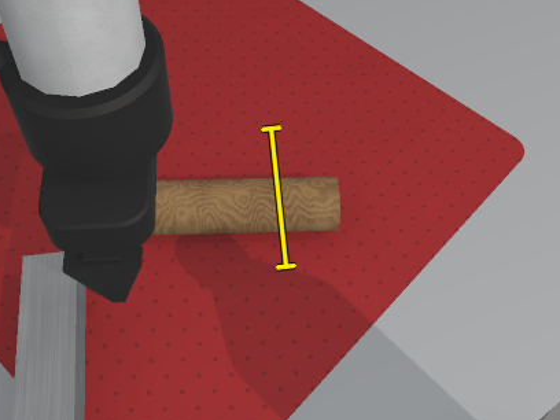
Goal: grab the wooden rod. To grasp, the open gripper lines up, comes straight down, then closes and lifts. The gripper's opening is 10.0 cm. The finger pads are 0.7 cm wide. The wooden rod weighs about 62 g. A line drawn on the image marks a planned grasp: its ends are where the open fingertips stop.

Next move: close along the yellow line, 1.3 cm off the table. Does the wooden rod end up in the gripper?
Yes
